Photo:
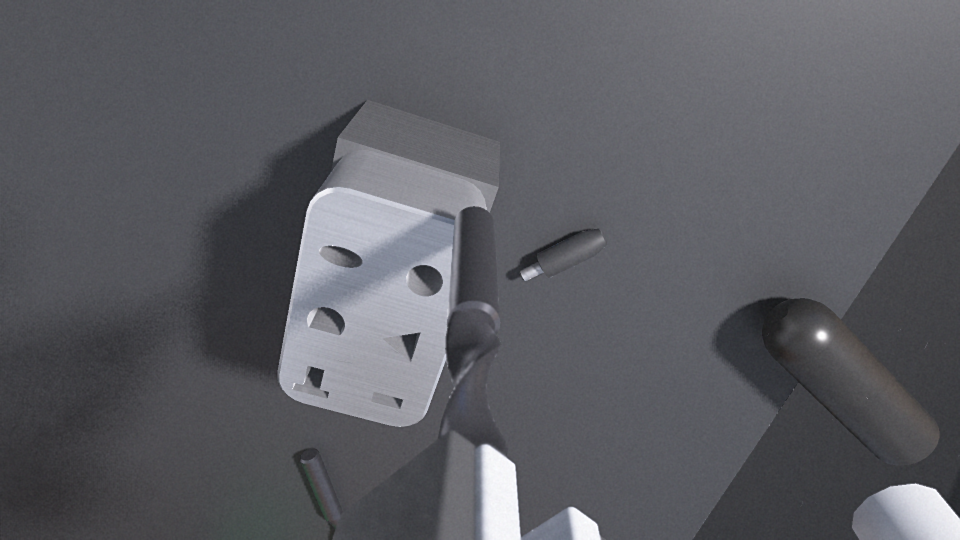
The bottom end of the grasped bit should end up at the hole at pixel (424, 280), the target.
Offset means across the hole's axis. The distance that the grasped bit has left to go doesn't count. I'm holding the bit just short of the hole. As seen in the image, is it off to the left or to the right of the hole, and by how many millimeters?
To the right, 11.2 mm

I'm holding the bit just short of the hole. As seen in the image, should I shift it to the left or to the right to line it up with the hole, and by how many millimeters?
To the left, 11.2 mm

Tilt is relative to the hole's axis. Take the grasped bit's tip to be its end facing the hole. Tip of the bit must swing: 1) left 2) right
2

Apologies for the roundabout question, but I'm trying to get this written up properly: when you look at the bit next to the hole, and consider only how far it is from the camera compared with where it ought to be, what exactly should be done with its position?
Move it farther from the camera

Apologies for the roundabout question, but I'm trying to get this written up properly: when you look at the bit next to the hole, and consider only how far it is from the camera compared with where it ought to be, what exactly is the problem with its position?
It's too close to the camera
